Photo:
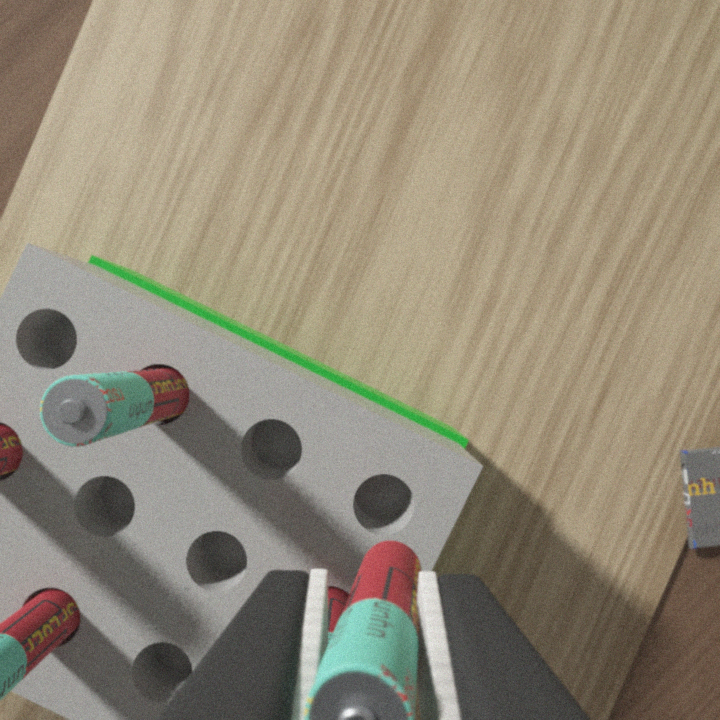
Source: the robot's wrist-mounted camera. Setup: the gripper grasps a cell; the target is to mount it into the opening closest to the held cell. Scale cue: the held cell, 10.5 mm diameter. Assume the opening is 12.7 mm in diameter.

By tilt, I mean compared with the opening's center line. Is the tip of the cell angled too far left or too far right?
Too far right

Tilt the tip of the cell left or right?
Left

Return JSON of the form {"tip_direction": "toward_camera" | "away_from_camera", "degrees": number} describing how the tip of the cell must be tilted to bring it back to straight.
{"tip_direction": "toward_camera", "degrees": 5.1}

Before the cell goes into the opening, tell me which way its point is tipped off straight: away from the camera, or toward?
Away

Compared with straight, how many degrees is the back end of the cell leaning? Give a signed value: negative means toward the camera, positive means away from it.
-5.1°

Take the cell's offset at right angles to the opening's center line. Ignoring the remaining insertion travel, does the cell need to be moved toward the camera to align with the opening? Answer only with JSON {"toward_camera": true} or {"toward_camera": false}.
{"toward_camera": true}
